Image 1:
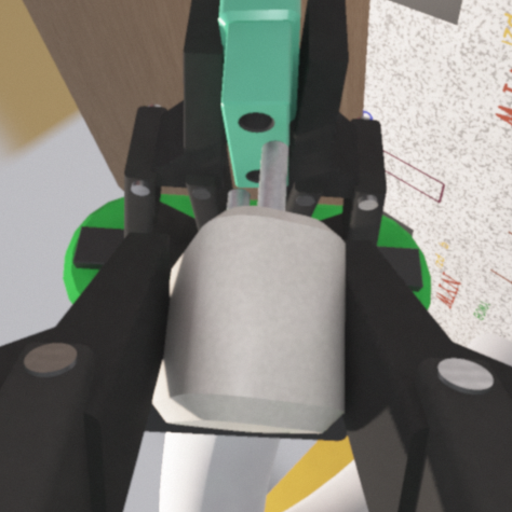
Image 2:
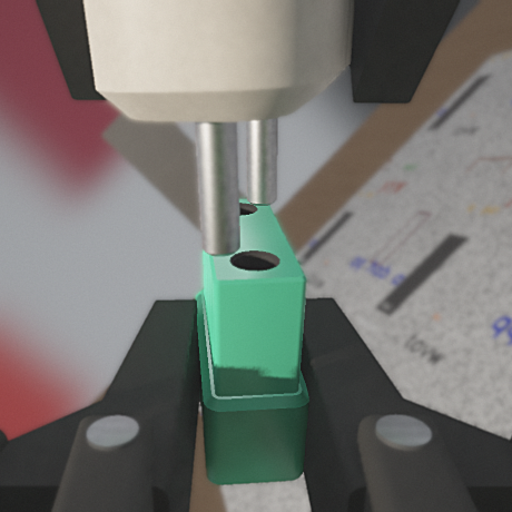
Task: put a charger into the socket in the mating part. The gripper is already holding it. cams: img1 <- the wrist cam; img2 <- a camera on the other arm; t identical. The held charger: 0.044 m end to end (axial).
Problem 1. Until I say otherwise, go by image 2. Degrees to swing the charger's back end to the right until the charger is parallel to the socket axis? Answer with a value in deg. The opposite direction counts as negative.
2
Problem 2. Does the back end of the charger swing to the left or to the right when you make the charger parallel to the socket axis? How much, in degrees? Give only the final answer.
2° right
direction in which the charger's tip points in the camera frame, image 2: [0.05, 0.89, 0.45]
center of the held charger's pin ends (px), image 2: (244, 224)
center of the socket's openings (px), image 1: (258, 152)
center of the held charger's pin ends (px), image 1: (255, 171)
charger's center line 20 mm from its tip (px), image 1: (247, 274)
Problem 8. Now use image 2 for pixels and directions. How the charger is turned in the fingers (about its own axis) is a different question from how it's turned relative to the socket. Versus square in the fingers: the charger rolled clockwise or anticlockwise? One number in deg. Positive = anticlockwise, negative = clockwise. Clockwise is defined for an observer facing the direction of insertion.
-17
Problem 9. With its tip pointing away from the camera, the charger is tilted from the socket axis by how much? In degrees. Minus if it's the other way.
-1
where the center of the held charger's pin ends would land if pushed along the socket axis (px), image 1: (256, 160)
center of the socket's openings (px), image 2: (245, 231)
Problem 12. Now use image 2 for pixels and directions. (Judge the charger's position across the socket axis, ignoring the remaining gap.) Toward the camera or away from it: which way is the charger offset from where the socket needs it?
Toward
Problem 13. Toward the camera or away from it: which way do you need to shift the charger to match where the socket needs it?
Away
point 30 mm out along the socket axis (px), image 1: (251, 318)
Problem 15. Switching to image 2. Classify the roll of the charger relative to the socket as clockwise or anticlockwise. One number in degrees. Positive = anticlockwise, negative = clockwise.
-23
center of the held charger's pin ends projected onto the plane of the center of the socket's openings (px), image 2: (243, 240)
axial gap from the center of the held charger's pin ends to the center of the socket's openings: 2 mm
